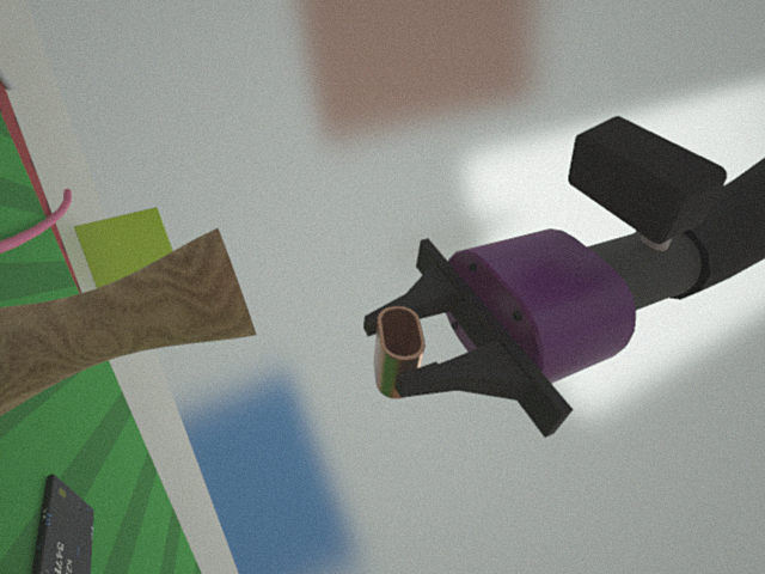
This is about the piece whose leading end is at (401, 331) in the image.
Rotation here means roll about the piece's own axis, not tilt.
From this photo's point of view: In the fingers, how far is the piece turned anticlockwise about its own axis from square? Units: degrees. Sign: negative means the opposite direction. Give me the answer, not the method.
-19

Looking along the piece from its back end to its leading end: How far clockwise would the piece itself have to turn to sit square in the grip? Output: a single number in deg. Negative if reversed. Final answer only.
19

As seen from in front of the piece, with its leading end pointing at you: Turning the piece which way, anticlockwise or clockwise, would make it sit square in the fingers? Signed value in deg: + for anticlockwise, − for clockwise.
19

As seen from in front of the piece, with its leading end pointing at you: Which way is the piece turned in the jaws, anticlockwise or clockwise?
Clockwise
